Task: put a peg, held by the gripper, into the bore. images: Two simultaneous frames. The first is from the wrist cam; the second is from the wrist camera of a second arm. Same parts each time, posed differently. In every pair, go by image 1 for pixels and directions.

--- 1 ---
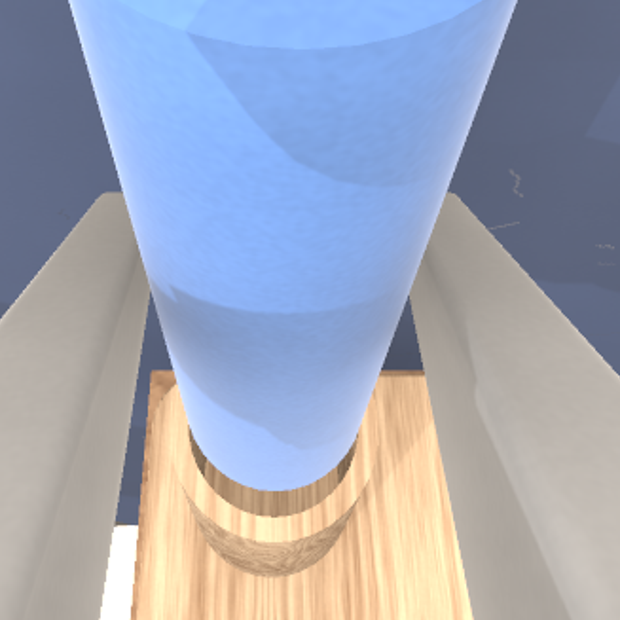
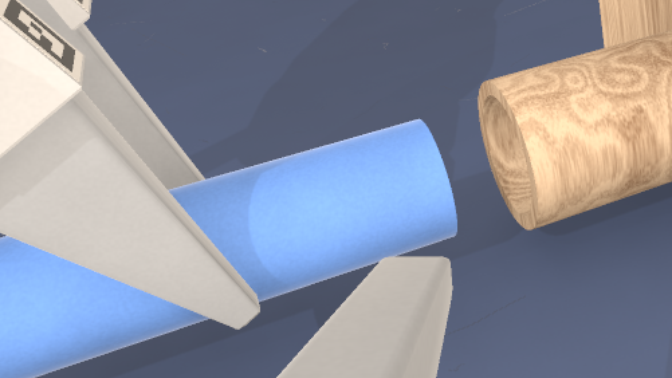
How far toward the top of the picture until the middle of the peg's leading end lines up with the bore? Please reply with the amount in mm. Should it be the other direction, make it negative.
0.0

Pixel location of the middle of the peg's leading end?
[274, 391]

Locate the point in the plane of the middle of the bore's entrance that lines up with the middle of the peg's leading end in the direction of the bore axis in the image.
[273, 420]

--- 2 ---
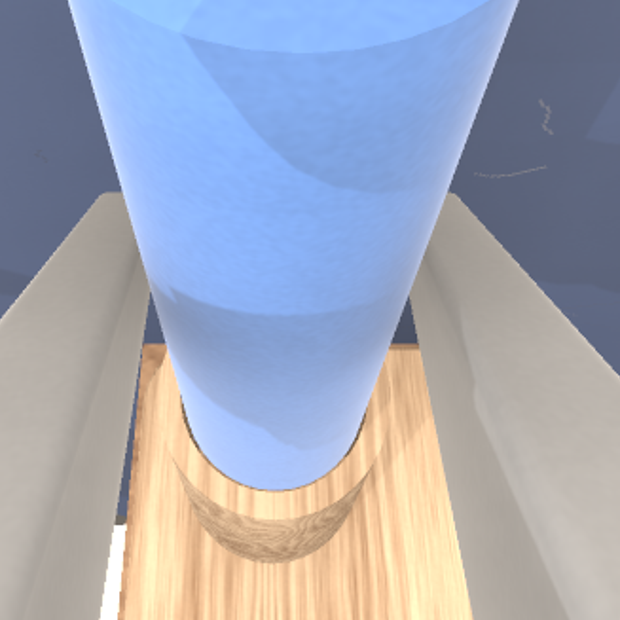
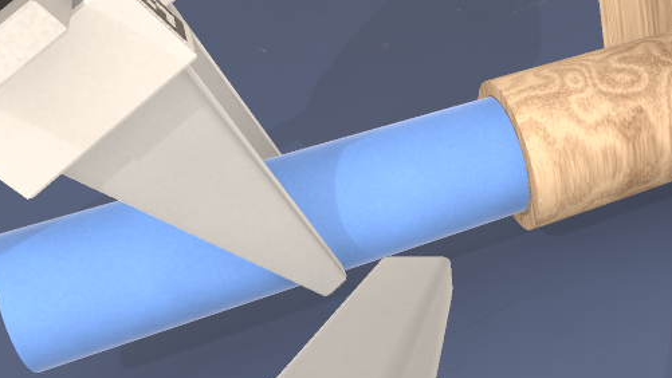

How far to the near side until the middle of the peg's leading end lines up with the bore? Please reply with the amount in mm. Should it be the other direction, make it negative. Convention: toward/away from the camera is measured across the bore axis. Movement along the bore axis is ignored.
-0.5

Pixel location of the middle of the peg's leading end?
[274, 390]

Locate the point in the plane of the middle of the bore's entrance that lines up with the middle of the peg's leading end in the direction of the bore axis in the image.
[274, 391]

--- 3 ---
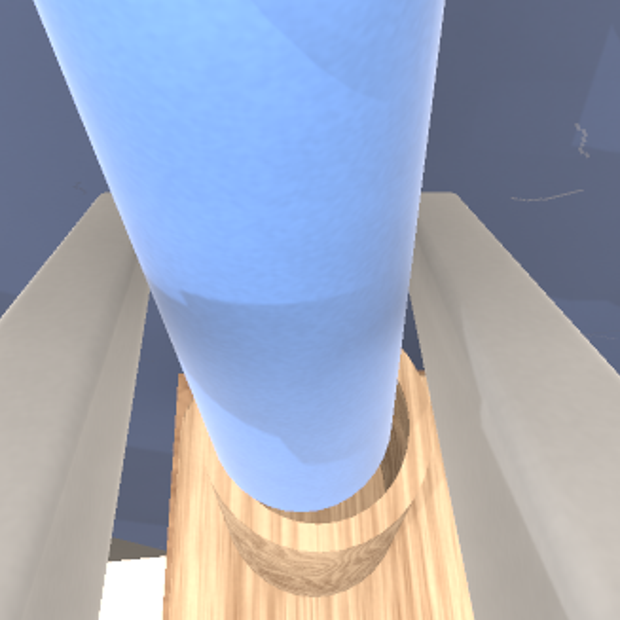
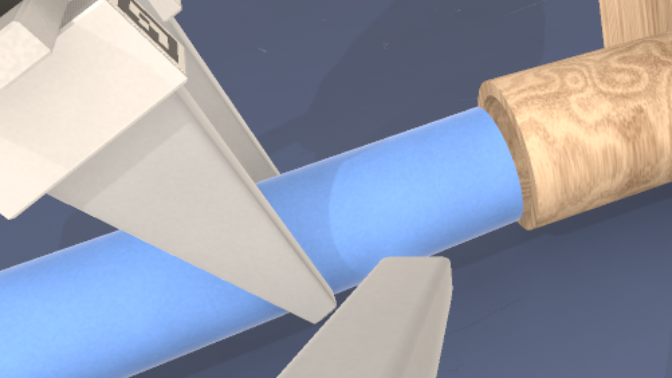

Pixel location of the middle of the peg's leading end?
[299, 410]

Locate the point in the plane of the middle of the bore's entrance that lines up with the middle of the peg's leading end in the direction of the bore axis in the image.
[299, 416]

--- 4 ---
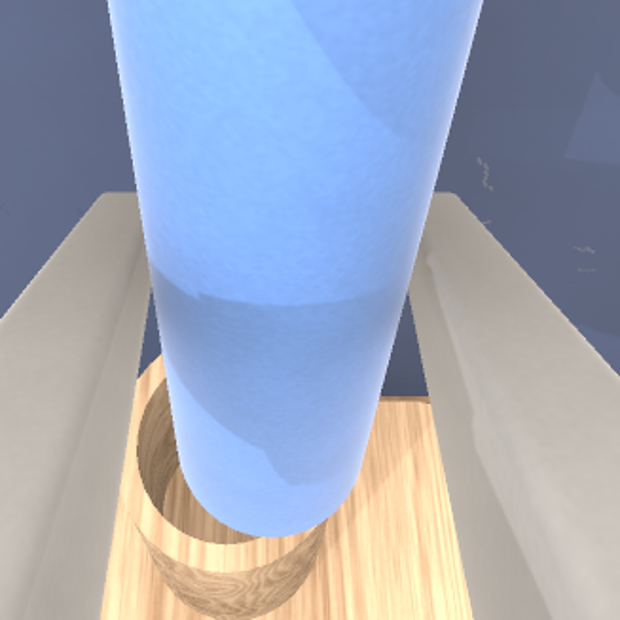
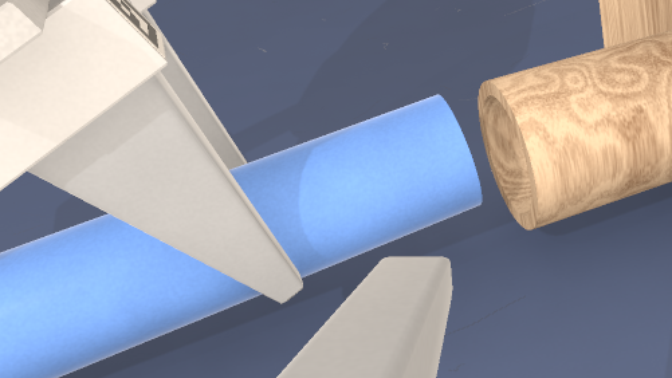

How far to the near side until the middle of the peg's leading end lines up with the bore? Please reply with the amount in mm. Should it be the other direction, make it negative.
-2.1

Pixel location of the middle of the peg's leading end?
[270, 433]

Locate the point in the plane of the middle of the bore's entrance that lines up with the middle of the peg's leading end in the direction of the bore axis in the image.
[269, 452]

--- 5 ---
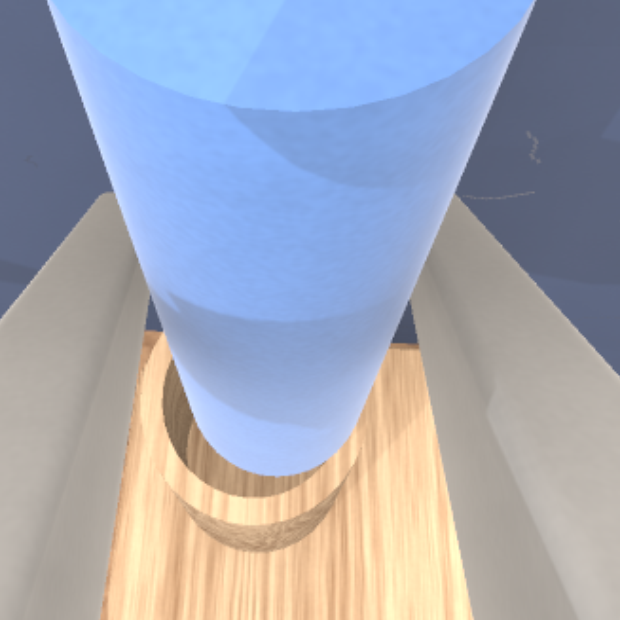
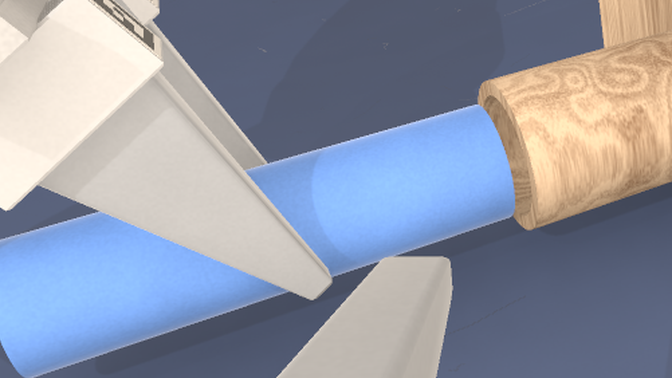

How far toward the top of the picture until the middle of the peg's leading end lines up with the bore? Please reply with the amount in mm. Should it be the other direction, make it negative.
-1.7

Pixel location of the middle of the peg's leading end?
[276, 378]

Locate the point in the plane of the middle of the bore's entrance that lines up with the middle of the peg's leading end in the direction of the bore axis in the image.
[276, 382]
